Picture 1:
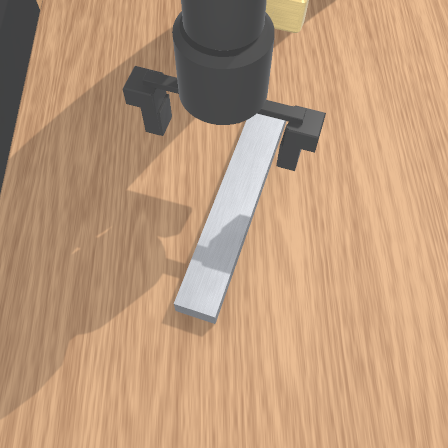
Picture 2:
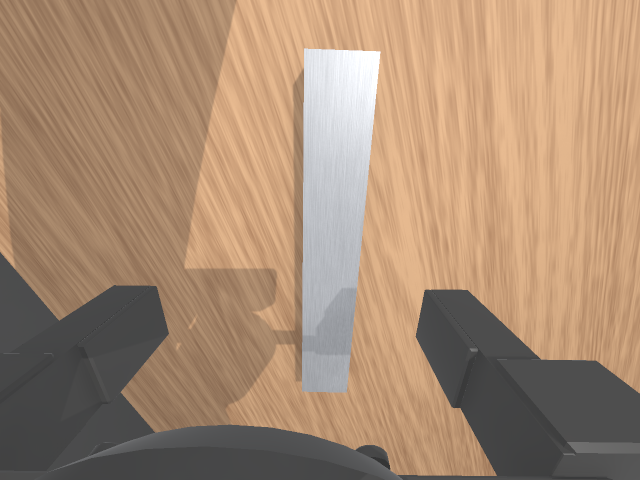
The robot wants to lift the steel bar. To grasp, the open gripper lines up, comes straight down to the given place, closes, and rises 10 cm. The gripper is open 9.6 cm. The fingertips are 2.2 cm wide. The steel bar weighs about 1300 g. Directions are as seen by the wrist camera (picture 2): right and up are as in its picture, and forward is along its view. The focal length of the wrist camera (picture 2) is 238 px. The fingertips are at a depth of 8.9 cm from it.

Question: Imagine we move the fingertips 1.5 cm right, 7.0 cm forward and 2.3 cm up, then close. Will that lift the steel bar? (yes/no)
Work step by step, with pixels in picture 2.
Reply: Open fingertips: (254, 244) and (397, 246)
Their height above the table: 0.8 cm
Way in: clear.
The fingers overlap it by 1.2 cm from their tips.
Width at the pads: 3.5 cm
Once gripped, the pads press on it head-on.
Weight: about 1300 g
Center of mass: (330, 259), 0.9 cm horizontally from the middle of where it's gripped
The pads can hold that.
Answer: yes

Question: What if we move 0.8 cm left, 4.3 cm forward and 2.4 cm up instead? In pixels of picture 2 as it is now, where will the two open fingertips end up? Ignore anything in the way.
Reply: (200, 244) and (373, 246)

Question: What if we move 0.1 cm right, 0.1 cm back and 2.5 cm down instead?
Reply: (164, 377) and (423, 380)

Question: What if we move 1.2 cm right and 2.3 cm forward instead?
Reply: (222, 296) and (425, 298)

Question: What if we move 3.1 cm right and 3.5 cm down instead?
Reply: (246, 402) and (501, 405)

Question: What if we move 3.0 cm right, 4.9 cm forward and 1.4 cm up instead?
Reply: (270, 260) and (435, 263)

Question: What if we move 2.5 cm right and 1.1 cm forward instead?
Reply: (240, 302) and (467, 305)

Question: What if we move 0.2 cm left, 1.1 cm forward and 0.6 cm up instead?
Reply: (175, 288) and (403, 291)
